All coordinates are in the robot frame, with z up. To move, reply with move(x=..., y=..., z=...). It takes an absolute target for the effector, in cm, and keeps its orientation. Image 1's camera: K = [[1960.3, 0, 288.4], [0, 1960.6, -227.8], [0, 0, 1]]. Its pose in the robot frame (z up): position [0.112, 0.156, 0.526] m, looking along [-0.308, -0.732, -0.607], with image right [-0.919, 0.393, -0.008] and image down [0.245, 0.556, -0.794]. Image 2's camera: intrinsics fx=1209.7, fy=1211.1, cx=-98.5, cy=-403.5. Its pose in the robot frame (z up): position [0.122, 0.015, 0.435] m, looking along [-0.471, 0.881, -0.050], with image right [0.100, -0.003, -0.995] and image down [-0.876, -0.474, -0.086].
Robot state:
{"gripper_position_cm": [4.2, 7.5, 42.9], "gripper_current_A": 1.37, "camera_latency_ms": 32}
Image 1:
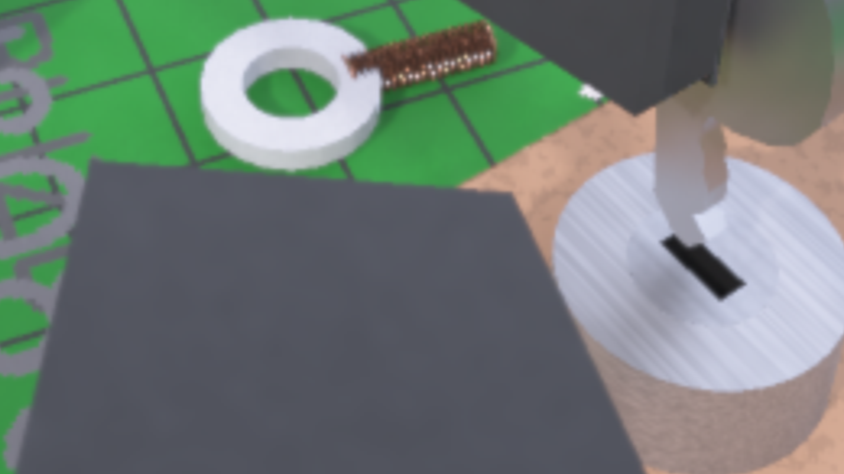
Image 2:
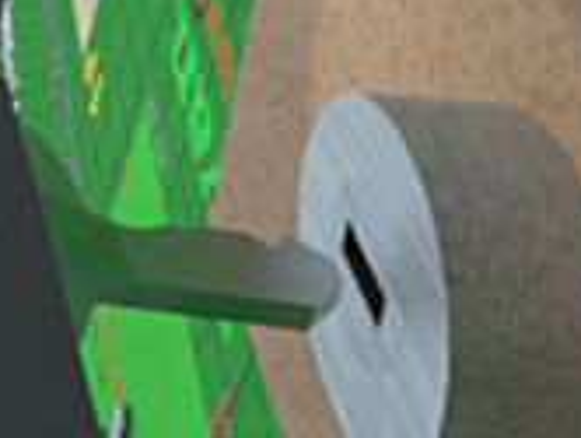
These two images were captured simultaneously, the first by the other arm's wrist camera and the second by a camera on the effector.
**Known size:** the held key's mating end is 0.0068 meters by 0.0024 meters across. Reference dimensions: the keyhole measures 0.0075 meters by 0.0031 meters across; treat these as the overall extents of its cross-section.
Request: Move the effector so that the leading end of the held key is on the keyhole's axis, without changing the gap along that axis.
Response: move(x=4.1, y=7.6, z=42.9)
